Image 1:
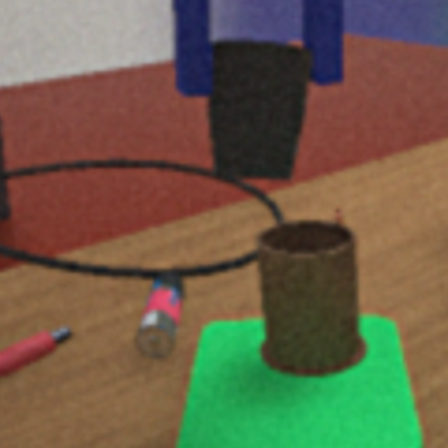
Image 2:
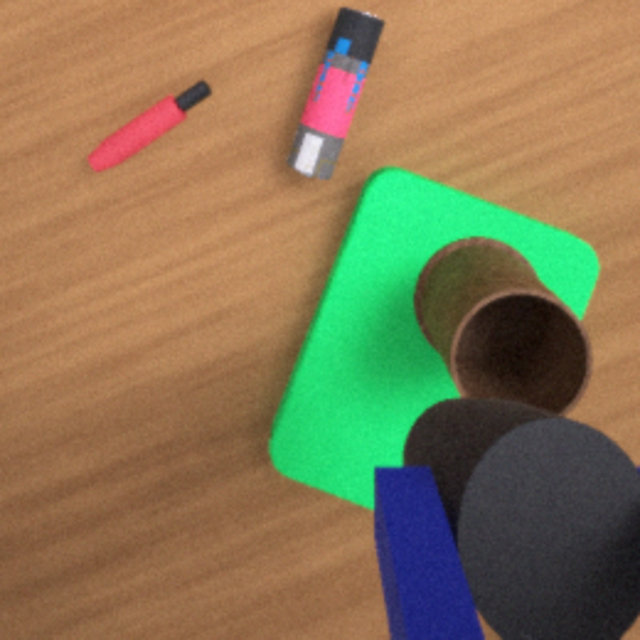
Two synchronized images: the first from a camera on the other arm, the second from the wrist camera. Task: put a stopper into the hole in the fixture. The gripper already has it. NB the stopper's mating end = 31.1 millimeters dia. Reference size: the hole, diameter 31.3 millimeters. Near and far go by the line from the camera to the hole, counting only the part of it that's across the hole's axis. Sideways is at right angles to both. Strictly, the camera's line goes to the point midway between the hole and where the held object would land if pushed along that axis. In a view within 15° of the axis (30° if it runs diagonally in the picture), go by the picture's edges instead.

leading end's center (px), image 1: (252, 178)
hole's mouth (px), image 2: (521, 359)
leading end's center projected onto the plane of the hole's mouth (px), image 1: (258, 256)
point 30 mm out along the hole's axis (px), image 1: (302, 150)
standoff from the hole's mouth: 26 mm
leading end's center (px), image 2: (459, 462)
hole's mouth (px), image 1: (306, 236)
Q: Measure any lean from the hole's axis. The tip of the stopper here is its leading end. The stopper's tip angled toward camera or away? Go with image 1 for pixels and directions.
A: toward
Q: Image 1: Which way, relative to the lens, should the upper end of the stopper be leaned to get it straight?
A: Toward the lens
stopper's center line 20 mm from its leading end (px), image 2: (501, 493)
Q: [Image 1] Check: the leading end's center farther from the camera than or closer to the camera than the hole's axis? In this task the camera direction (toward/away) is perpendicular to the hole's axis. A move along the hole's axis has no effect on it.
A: closer
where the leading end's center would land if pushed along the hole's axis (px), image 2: (435, 403)
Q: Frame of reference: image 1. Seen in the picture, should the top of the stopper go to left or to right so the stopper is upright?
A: left
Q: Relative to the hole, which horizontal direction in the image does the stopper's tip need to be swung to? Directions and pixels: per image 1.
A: Right
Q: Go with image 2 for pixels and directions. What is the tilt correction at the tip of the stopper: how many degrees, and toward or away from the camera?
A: 7° toward the camera
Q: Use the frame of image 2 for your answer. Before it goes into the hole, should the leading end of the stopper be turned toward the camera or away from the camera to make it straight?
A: toward
